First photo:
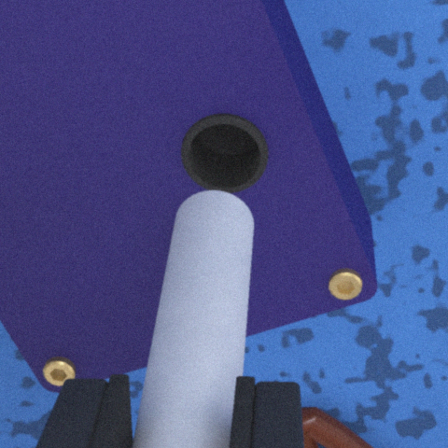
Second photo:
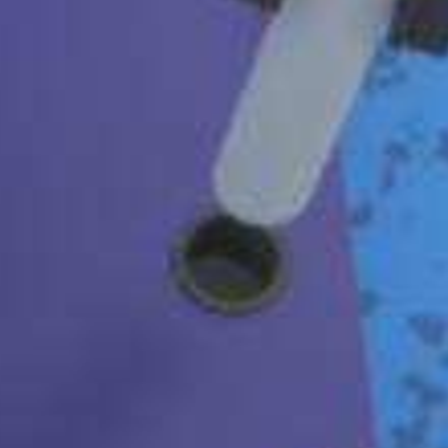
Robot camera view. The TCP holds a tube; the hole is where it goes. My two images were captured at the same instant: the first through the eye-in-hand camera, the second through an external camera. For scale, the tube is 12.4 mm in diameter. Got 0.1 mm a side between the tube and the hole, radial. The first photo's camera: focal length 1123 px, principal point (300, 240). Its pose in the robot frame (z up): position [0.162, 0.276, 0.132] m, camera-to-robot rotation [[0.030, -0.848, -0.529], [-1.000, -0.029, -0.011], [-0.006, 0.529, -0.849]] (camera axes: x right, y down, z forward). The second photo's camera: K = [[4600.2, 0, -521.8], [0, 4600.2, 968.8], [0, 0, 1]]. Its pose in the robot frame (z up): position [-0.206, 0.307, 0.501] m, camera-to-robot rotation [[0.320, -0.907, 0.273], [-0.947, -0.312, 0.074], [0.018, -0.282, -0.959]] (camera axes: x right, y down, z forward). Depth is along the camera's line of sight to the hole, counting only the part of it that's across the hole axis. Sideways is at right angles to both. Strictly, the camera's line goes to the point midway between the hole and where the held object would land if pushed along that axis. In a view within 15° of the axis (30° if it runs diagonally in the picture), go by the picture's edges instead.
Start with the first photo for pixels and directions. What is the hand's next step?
It's lined up and straight, so slide it straight in.
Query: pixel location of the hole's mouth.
(224, 156)
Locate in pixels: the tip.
(214, 224)
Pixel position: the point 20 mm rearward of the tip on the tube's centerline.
(204, 297)
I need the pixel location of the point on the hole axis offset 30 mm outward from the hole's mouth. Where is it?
(211, 248)
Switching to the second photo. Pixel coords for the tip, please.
(263, 179)
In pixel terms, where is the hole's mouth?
(231, 258)
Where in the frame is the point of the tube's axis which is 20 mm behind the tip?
(293, 106)
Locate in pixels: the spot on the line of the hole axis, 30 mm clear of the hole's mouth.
(274, 153)
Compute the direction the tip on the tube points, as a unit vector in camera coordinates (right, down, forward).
[-0.02, 0.28, 0.96]
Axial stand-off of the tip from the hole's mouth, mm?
23 mm
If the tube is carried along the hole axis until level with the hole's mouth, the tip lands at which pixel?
(231, 258)
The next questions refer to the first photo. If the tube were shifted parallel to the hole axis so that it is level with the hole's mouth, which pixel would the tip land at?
(223, 156)
